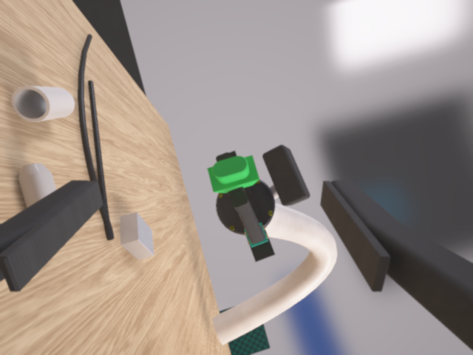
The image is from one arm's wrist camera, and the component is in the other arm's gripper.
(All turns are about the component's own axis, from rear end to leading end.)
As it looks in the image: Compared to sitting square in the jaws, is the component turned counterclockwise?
no
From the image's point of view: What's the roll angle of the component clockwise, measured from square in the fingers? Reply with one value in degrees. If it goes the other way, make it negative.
5
